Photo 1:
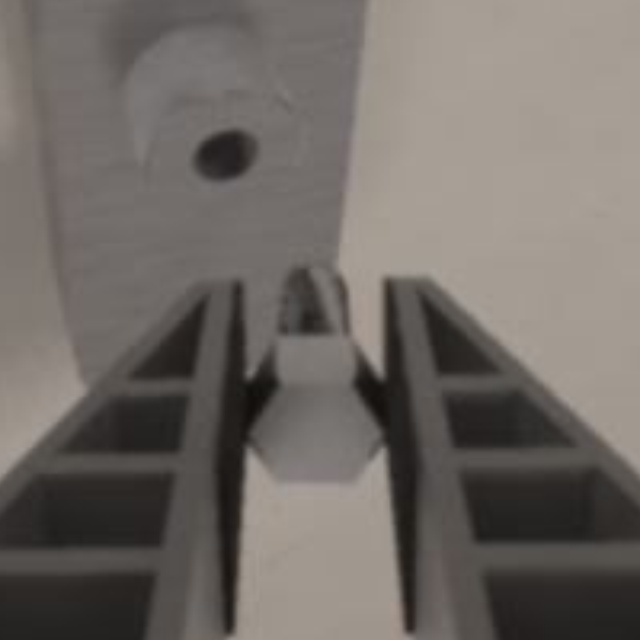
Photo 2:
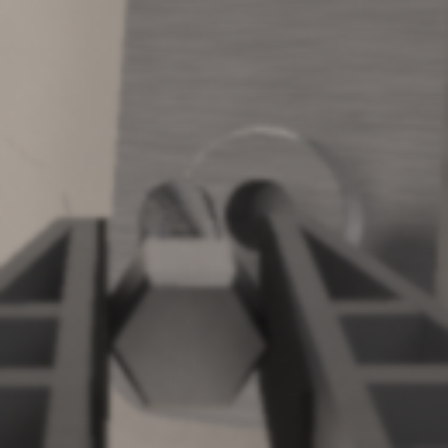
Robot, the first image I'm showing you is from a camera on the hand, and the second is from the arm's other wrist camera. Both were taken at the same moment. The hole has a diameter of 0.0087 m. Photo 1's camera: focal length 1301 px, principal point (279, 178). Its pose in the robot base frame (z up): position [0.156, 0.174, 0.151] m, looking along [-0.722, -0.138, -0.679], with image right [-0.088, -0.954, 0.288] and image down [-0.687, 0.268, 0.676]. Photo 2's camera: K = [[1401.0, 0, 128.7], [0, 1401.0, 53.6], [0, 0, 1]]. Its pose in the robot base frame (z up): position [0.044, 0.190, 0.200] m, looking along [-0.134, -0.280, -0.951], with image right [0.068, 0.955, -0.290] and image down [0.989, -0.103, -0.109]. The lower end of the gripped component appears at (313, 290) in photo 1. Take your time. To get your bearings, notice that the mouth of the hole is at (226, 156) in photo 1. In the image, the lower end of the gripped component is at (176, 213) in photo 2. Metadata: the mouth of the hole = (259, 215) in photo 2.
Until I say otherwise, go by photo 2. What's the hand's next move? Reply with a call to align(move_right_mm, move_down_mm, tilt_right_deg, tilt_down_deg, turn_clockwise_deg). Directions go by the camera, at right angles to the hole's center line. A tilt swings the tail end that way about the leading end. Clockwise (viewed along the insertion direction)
align(3.8, 0.2, -16, -22, 0)
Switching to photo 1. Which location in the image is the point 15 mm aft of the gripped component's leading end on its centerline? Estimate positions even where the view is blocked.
(314, 358)
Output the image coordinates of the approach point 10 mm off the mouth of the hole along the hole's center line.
(247, 212)
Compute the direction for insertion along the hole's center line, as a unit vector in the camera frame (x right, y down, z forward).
[-0.29, -0.68, 0.68]
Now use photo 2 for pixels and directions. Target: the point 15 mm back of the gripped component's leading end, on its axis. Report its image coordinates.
(182, 275)
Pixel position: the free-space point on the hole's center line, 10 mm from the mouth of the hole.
(241, 215)
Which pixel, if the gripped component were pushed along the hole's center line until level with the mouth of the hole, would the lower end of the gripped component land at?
(228, 213)
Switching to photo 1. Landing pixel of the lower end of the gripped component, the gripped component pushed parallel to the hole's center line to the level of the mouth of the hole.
(255, 151)
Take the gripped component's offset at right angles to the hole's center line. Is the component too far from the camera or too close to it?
Too far from the camera, by 1.1 mm.
